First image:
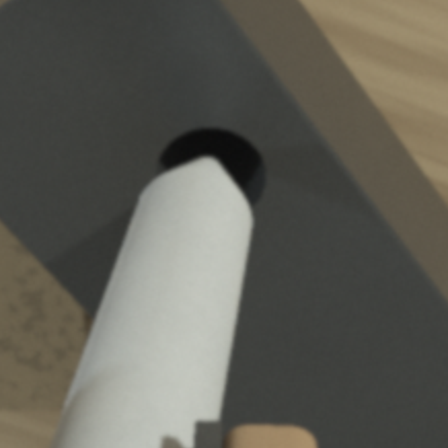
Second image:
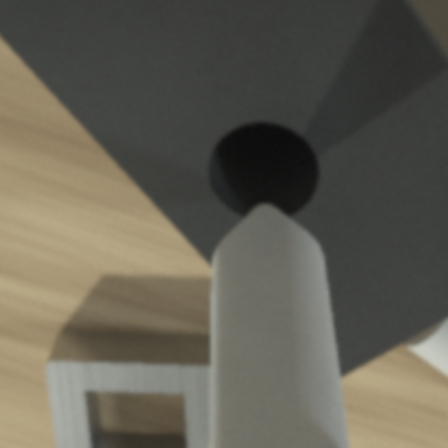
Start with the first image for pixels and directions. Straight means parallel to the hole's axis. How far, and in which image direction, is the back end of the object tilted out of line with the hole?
5° to the left

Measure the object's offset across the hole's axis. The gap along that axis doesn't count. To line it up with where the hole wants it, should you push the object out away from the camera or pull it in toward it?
Push out

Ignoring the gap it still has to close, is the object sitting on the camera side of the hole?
Yes

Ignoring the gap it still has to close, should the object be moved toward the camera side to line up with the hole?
No
